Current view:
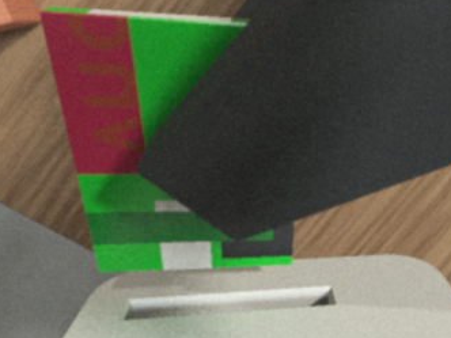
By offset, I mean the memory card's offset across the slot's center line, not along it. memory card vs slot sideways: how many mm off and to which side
3.9 mm, left

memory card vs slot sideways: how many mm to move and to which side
3.9 mm, right

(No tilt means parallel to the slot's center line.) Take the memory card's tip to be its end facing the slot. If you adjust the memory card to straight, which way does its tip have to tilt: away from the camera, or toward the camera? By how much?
Toward the camera, 14 degrees

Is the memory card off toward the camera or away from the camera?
away from the camera

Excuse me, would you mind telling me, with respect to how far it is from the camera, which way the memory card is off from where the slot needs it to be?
Too far from the camera

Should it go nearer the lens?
Yes
